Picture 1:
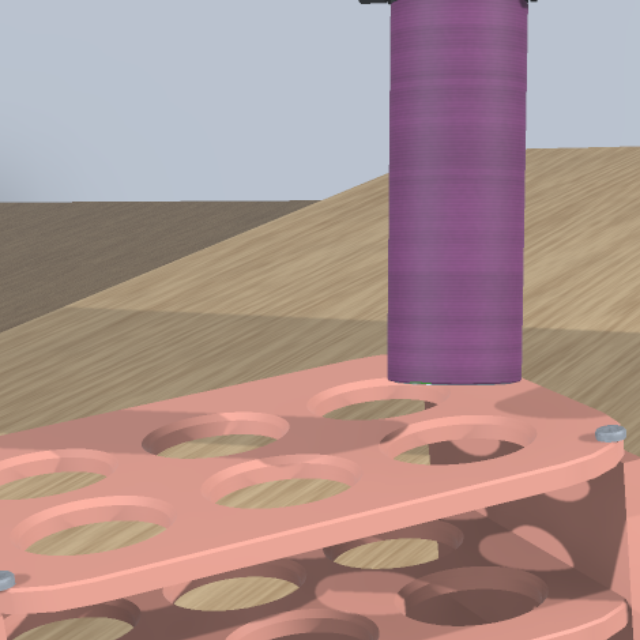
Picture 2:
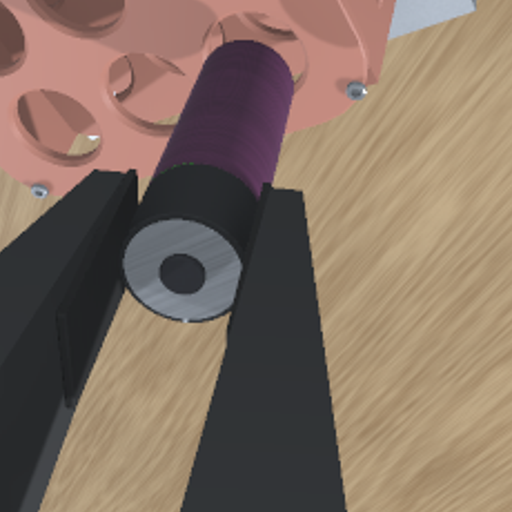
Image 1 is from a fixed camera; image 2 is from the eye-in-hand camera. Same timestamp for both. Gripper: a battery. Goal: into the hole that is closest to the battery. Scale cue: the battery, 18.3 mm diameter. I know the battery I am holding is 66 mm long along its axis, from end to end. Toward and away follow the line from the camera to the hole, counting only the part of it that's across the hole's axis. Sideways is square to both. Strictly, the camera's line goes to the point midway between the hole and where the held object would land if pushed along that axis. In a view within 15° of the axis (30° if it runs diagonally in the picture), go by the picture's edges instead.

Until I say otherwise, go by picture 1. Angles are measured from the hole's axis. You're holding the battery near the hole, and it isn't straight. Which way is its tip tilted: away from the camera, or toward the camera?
toward
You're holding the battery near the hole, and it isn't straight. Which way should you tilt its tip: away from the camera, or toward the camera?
away
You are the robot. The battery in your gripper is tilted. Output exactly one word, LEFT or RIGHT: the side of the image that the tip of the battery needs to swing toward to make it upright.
RIGHT
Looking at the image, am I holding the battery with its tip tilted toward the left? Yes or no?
Yes
